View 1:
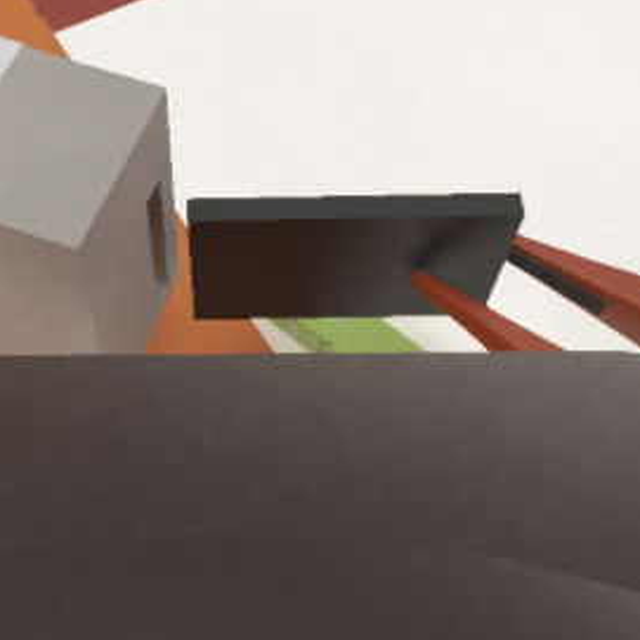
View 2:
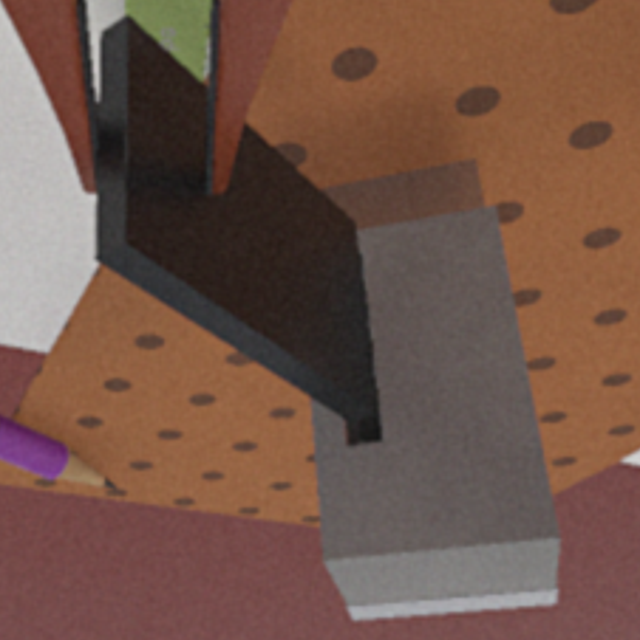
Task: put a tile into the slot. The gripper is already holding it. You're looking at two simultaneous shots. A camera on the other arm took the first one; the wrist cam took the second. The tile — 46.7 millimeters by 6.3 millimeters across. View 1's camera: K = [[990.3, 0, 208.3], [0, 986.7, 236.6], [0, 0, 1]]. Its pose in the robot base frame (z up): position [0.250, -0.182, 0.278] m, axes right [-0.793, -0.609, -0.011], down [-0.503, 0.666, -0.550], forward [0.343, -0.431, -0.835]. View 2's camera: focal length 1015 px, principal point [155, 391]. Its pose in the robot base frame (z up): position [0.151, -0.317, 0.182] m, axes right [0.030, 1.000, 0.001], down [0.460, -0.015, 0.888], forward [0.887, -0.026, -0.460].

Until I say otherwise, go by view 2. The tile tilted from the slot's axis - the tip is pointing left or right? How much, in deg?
21.6° right
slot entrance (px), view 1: [159, 247]
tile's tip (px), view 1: [190, 263]
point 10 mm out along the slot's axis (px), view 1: [196, 259]
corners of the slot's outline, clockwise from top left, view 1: [159, 179], [169, 284], [158, 306], [147, 203]
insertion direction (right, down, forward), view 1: [-0.93, -0.30, 0.21]
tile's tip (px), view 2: [353, 318]
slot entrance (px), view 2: [354, 343]
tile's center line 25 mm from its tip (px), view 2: [288, 268]
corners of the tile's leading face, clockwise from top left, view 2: [331, 233], [356, 222], [379, 414], [350, 423]
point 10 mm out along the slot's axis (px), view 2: [347, 320]
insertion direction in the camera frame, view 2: [0.31, 0.44, 0.85]
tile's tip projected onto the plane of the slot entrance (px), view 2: [359, 339]
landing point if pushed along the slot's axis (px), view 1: [157, 252]
